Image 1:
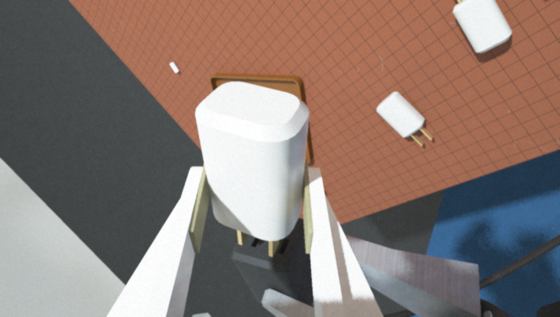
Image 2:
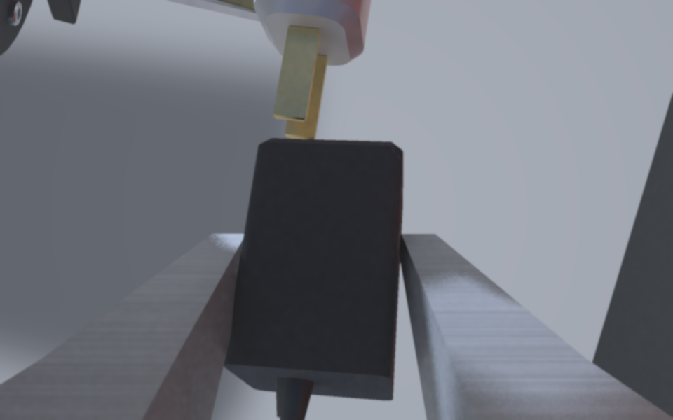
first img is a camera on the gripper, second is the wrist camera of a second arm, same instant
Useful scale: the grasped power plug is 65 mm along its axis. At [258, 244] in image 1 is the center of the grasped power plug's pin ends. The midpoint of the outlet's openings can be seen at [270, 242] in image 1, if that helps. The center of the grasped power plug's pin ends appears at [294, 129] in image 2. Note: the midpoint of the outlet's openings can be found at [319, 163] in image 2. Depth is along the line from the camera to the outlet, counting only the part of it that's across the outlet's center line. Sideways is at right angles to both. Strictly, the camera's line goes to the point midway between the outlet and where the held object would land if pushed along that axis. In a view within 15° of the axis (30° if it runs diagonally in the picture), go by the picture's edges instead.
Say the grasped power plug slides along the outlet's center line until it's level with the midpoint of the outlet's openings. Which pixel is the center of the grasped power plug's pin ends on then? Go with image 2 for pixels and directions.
[290, 161]
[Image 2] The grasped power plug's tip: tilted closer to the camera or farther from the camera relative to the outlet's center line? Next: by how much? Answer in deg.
15 deg farther
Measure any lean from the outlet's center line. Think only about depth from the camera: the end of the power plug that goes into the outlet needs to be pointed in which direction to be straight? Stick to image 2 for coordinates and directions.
Toward the camera
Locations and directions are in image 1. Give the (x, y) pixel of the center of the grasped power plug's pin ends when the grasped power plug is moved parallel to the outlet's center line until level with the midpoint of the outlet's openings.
[264, 255]
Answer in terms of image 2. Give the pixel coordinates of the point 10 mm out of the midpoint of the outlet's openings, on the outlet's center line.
[324, 119]
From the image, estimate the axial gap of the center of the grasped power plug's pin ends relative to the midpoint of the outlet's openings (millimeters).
7.4
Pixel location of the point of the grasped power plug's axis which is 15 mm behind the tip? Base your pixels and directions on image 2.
[306, 59]
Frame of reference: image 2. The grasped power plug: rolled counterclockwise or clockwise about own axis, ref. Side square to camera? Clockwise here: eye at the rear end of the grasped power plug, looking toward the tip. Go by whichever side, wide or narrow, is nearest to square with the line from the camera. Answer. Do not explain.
Clockwise
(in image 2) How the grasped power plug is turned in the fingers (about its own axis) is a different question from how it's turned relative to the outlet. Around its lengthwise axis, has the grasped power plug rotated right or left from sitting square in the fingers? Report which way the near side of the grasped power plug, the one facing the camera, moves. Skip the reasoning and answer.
Left
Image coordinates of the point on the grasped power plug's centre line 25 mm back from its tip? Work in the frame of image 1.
[256, 202]
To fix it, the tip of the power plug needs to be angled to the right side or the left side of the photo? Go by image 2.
It needs to be angled to the right side.
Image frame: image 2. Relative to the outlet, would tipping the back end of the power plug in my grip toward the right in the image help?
No
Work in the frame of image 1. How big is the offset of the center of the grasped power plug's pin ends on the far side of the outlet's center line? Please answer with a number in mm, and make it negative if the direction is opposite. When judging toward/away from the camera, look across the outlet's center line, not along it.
-4.0
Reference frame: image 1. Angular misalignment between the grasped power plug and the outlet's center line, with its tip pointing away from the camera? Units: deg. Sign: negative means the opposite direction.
7
